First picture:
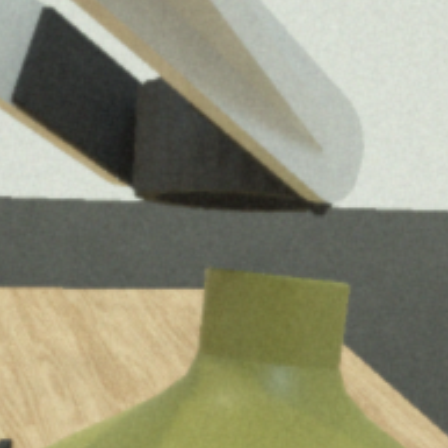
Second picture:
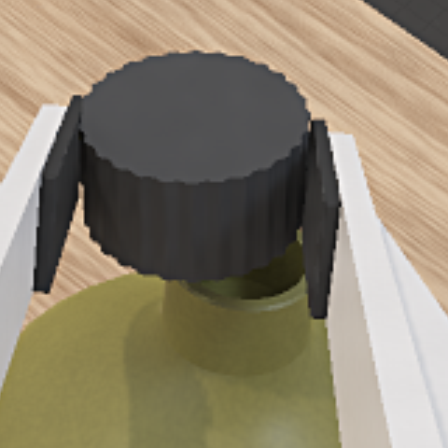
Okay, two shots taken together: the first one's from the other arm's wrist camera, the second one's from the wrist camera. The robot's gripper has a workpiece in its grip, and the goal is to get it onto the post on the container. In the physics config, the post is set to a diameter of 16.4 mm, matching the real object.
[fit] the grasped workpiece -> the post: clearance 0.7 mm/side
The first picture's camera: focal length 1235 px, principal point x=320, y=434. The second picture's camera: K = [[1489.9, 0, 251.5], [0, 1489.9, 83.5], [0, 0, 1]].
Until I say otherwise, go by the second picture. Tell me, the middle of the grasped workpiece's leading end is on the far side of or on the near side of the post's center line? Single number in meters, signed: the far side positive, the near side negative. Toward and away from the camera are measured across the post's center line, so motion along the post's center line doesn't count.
-0.0025
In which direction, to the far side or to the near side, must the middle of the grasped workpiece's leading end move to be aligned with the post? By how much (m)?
0.0025 m to the far side
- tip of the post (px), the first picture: x=278, y=275
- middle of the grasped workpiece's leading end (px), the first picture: x=233, y=201
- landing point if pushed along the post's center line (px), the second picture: x=189, y=265
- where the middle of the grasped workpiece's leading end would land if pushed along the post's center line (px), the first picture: x=226, y=269
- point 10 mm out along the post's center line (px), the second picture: x=254, y=182
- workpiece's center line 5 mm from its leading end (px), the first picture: x=235, y=157
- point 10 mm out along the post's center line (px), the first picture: x=288, y=186
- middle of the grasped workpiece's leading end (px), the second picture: x=194, y=208
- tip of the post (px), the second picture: x=244, y=256
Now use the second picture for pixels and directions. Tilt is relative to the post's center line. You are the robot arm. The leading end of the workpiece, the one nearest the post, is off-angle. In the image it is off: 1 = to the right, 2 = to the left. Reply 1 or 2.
1
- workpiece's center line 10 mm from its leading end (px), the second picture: x=194, y=128
